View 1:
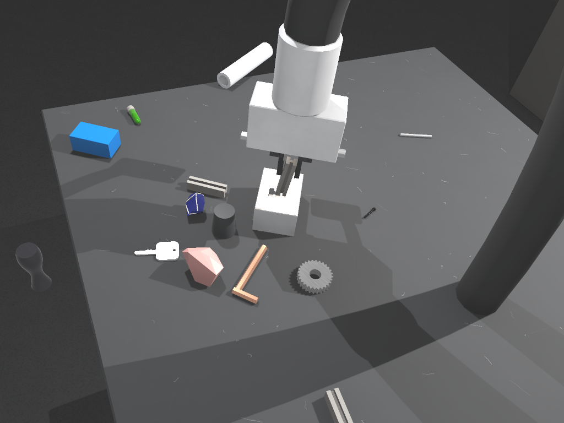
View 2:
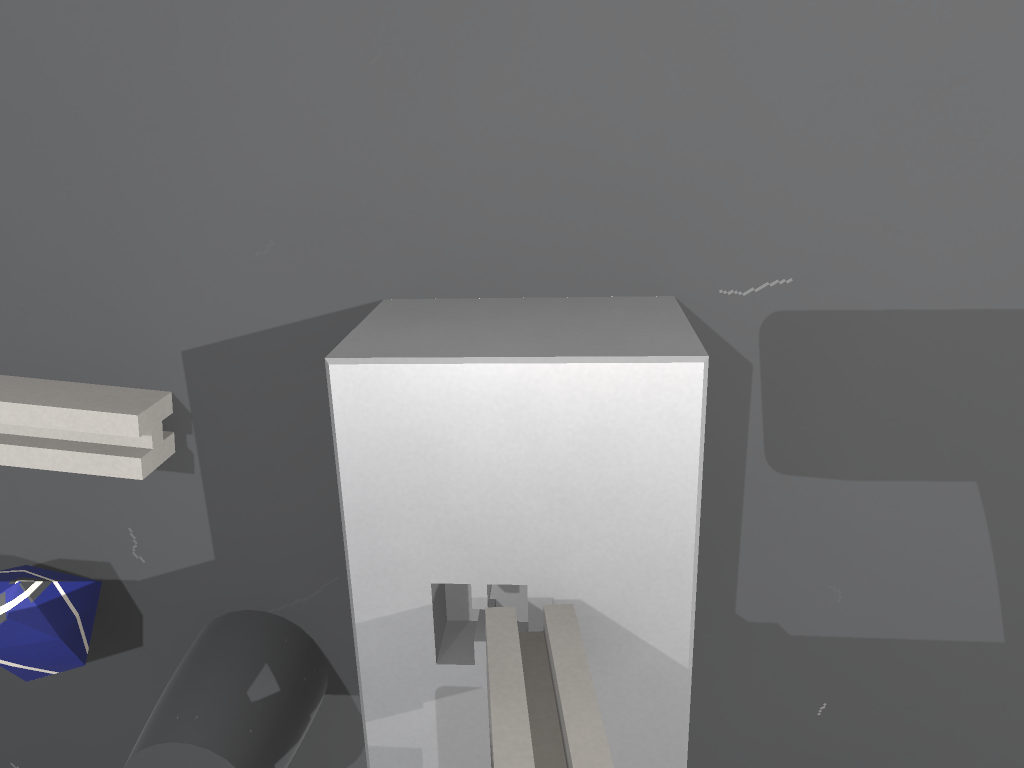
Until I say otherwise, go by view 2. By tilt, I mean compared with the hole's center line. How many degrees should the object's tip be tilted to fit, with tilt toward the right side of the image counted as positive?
7°
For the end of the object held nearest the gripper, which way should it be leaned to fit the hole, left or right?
left
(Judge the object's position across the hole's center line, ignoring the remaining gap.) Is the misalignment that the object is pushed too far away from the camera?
No
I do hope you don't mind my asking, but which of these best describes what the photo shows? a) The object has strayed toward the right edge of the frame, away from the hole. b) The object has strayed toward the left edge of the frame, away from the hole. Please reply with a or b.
a
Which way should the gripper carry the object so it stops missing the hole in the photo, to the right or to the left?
It should carry it to the left.
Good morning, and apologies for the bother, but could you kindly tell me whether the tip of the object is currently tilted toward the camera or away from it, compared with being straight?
Away
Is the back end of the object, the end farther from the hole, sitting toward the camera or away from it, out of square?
Toward the camera
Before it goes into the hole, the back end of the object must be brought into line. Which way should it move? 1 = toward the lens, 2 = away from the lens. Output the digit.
2
